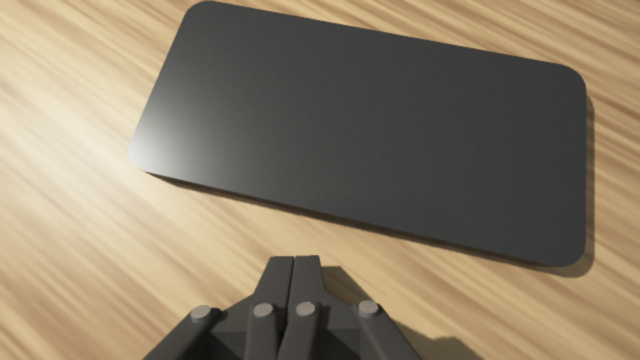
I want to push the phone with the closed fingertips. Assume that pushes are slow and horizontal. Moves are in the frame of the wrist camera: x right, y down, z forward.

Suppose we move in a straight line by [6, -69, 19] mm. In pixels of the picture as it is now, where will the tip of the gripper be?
[313, 85]

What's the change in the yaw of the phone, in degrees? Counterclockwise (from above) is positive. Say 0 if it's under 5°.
-27

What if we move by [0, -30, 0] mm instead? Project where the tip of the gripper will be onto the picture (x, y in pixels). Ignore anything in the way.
[295, 183]

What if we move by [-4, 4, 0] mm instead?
[283, 282]

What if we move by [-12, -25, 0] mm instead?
[261, 196]

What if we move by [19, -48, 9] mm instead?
[349, 134]
